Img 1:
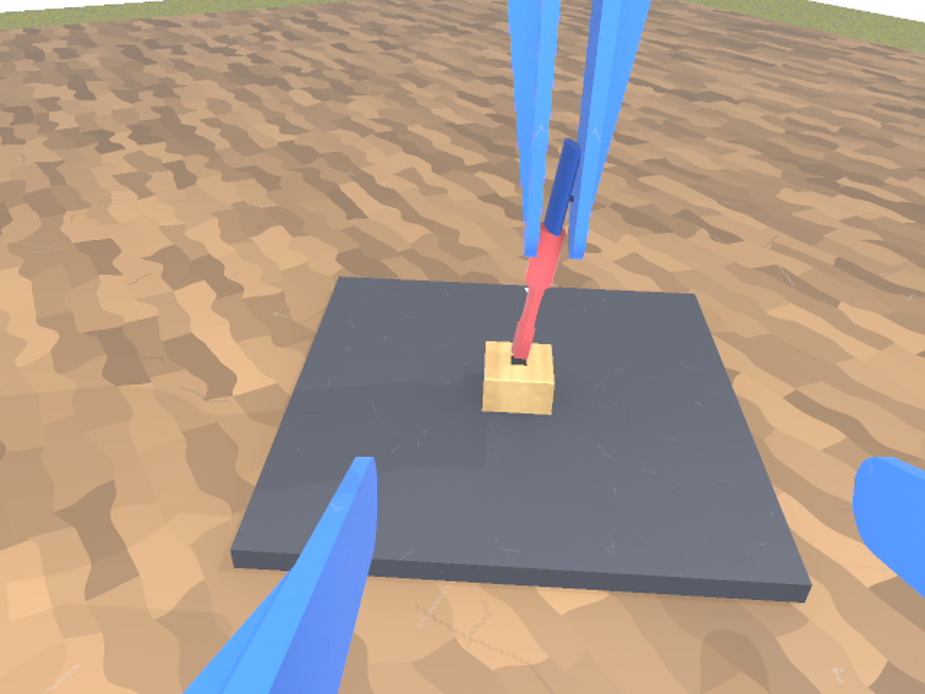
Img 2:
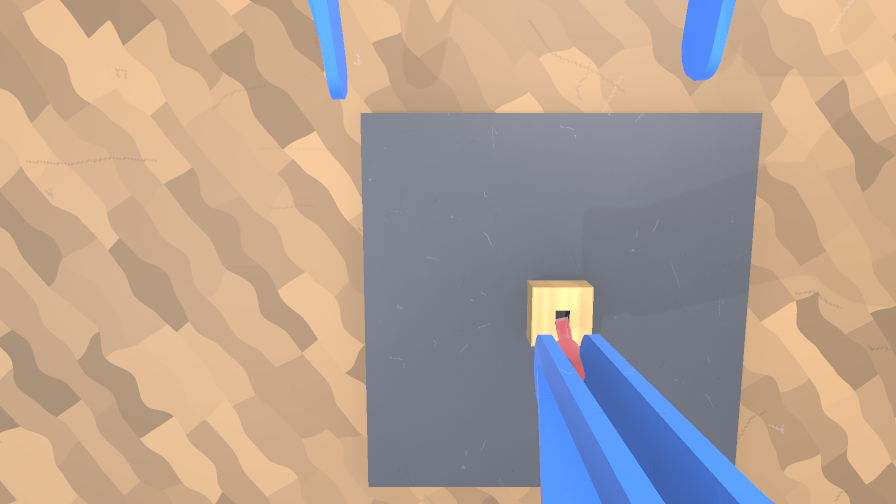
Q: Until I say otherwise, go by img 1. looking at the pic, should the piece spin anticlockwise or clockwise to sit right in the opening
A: clockwise
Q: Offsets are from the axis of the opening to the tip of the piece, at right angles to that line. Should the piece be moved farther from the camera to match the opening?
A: No
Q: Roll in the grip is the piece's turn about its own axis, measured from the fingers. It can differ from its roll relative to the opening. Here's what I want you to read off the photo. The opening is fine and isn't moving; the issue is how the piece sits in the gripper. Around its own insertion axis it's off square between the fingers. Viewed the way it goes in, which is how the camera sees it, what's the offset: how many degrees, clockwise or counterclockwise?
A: 15 degrees counterclockwise
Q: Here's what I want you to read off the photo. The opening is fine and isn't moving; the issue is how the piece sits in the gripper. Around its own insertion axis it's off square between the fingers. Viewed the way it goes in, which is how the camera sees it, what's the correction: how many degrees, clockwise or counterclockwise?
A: 15 degrees clockwise
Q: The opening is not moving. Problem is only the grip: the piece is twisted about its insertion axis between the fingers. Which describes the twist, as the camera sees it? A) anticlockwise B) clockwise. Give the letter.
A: A
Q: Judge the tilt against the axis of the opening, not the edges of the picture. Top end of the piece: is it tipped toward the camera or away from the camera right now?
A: away
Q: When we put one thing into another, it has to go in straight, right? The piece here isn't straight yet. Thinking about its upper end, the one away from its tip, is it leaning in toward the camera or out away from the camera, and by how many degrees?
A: Out away from the camera, 5 degrees.
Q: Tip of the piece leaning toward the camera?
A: Yes
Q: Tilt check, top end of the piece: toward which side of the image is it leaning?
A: Right
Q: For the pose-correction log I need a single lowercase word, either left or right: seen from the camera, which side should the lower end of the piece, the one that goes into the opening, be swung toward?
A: right
